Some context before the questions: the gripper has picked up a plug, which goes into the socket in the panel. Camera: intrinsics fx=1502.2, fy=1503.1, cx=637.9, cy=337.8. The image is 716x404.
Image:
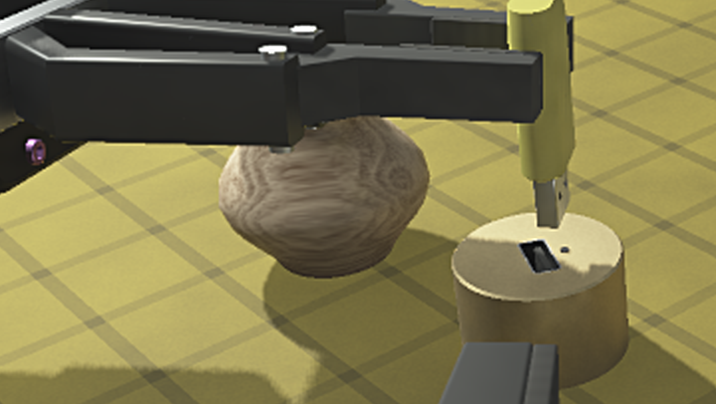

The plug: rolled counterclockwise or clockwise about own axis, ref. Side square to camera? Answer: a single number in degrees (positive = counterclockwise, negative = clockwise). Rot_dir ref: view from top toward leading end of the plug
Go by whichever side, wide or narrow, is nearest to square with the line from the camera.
-14
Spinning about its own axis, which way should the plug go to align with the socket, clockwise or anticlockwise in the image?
It should go anticlockwise.
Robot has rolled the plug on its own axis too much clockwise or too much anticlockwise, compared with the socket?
clockwise
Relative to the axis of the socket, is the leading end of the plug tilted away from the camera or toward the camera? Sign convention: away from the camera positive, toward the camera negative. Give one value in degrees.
0
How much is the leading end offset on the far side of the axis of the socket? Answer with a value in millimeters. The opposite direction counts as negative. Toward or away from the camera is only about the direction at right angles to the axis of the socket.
0.7
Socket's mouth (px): (539, 256)
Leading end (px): (553, 214)
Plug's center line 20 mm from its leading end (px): (546, 124)
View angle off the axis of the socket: 60°
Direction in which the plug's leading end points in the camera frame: [0.05, 0.83, 0.56]
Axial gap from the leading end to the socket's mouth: 9.0 mm
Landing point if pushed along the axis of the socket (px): (557, 252)
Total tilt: 0°
